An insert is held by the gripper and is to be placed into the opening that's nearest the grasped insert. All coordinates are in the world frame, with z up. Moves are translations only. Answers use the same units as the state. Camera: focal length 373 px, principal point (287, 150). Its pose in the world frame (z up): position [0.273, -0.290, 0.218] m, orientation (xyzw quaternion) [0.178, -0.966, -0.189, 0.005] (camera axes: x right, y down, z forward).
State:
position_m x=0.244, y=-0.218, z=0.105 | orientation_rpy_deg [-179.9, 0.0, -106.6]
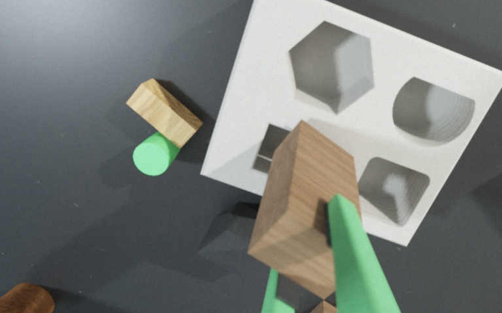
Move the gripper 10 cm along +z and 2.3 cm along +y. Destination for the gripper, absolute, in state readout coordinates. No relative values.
x=0.244, y=-0.195, z=0.205

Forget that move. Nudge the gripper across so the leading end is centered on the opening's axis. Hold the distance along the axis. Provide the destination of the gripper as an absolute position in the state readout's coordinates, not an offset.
x=0.252, y=-0.210, z=0.105
